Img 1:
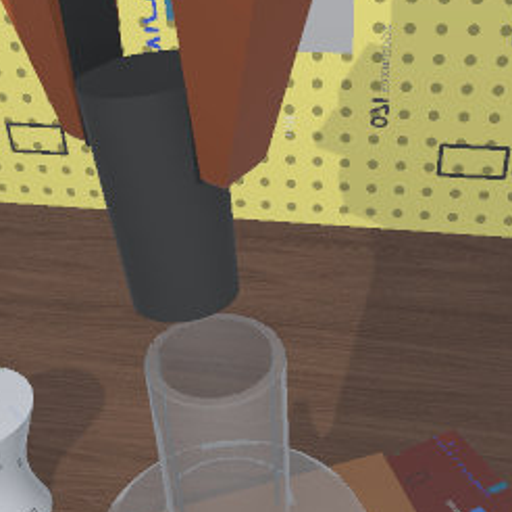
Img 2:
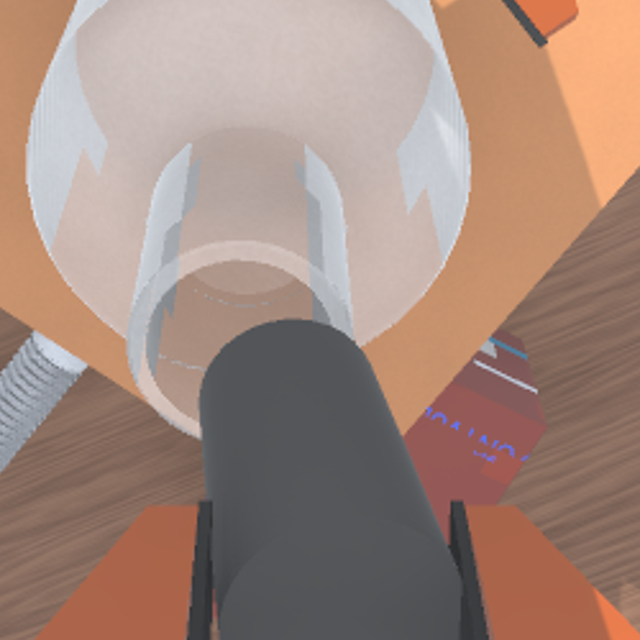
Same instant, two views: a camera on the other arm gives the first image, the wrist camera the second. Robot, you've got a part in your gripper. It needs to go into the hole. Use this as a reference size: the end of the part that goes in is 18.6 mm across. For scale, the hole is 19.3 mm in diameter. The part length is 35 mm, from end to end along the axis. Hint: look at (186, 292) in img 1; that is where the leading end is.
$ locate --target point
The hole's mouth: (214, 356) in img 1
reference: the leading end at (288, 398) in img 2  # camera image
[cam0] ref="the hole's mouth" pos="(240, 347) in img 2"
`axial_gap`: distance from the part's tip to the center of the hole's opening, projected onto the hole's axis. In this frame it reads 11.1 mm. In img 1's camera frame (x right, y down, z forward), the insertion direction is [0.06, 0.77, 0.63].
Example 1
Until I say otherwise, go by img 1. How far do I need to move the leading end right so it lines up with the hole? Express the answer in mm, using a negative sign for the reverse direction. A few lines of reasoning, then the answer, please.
Leading end at (186, 292), hole at (214, 356)
Gap along the axis ≈ 11.1 mm
Pushed straight in, it lands at (192, 345)
Its miss has a component of 20.8 px left
Scale that way ≈ 6.05 px/mm
Offset = 20.8 / 6.05 = 3.4 mm
Final answer: 3.4

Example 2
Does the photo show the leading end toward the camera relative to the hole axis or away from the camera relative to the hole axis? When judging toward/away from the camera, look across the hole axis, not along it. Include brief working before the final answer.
Img 1: leading end at (186, 292), hole at (214, 356)
Img 2: leading end at (288, 398), hole at (240, 347)
Let g be the gap along the axis, d the offset away from img 1's camera, and s the offset to the right in img 1
s ≈ -3.4 mm
In img 1 it looks 10.5 mm out along the axis: 0.75 g + 0.66 d + 0.01 s = 10.5
In img 2 it looks 4.8 mm across the axis (right is positive): 0.72 d - 0.7 s = 4.8
Solving: g = 11.1 mm, d = 3.4 mm
Final answer: away

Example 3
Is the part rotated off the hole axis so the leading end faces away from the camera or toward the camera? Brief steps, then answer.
Leading end at (186, 292)
30 mm back along its center line: (152, 110)
If it were straight, that would be at (165, 118)
The difference has a component of 11.3 px away from the camera
At about 3.24 px/mm, that's 11.3 / 3.24 = 3.5 mm
Its rear end leans asin(3.5 / 30) = 7° that way, so its leading end points toward the camera
Final answer: toward

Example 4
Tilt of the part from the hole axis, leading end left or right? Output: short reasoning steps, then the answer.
Leading end at (186, 292)
30 mm back along its center line: (152, 110)
If it were straight, that would be at (165, 118)
The difference has a component of 12.2 px left
At about 7.21 px/mm, that's 12.2 / 7.21 = 1.7 mm
Its rear end leans asin(1.7 / 30) = 3° that way, so its leading end points right
Final answer: right
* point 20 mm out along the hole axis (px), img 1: (204, 256)
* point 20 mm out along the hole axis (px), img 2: (235, 441)
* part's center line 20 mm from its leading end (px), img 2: (316, 513)
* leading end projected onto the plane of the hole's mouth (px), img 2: (287, 349)

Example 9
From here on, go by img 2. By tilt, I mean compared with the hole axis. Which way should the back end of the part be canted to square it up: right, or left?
It should be canted left.

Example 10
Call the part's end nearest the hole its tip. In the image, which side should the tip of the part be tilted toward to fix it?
Right

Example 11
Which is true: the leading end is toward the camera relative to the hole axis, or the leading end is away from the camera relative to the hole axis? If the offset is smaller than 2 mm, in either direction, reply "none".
none

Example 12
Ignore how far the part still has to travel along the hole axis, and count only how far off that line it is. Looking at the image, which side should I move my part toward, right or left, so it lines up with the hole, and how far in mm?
Left, 4.8 mm

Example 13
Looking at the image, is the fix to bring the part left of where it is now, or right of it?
The fix is to bring it left.
